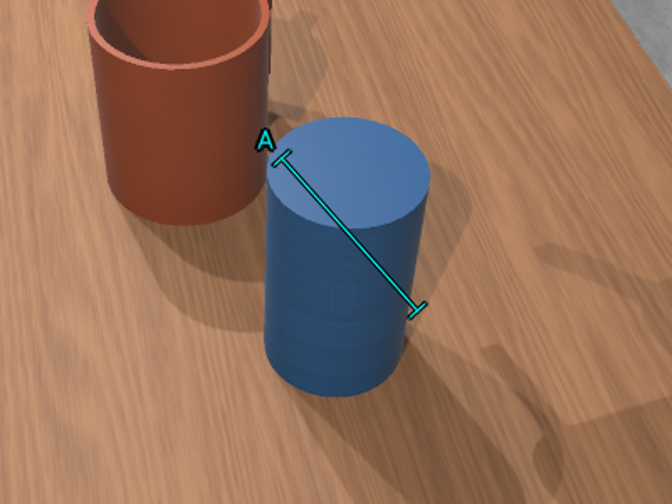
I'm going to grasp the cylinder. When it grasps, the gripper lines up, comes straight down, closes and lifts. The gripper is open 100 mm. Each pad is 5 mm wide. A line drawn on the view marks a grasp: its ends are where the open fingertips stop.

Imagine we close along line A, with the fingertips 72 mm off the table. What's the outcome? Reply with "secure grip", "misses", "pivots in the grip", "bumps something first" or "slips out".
secure grip
